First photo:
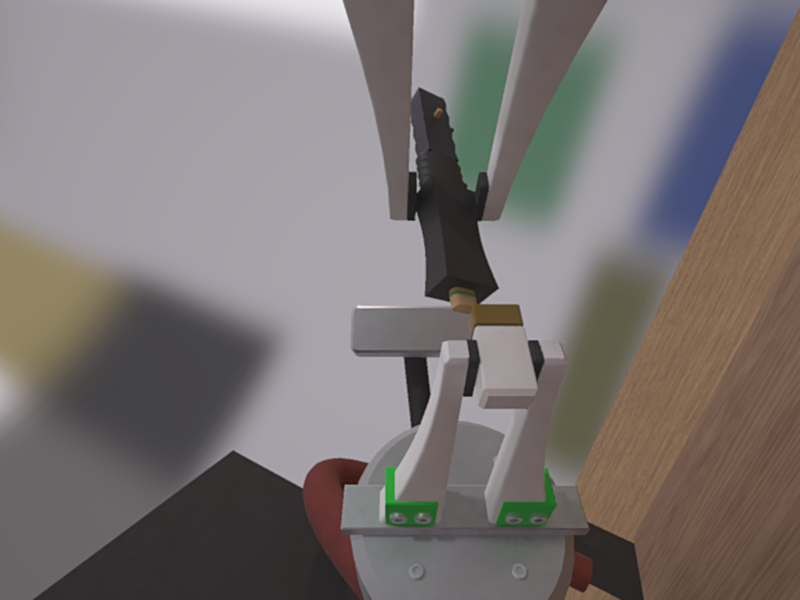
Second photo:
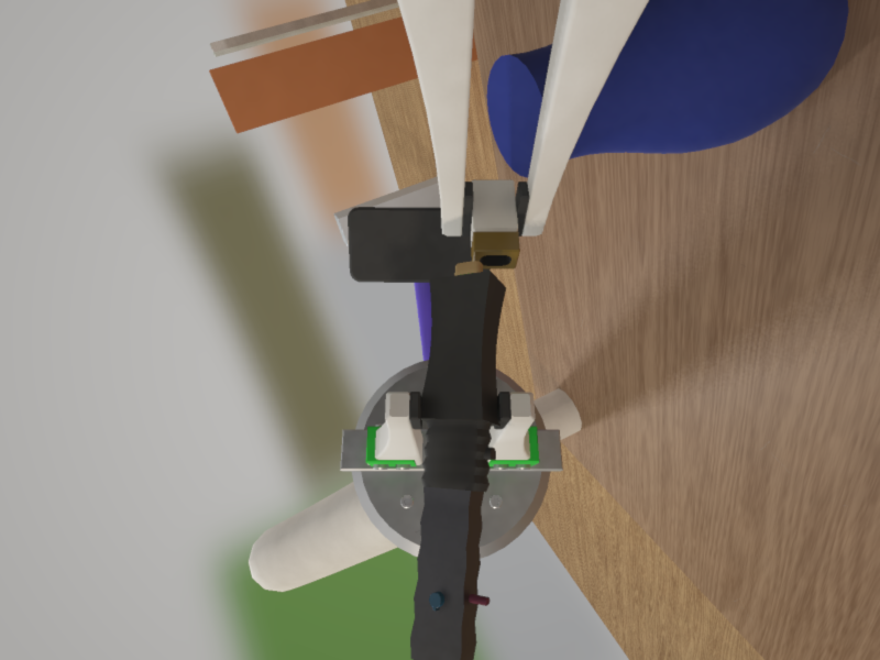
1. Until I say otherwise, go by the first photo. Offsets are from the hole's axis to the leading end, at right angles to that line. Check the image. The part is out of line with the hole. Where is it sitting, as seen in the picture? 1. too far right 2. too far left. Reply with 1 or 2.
2
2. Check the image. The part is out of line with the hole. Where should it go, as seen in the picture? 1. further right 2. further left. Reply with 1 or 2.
1
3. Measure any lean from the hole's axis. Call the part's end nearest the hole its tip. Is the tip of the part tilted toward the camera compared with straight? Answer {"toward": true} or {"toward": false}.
{"toward": false}
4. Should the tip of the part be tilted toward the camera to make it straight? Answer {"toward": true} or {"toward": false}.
{"toward": true}
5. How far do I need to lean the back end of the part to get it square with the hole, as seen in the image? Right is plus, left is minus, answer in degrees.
3°
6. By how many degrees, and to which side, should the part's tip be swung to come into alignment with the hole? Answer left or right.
3 degrees, left
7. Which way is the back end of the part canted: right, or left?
It's canted left.
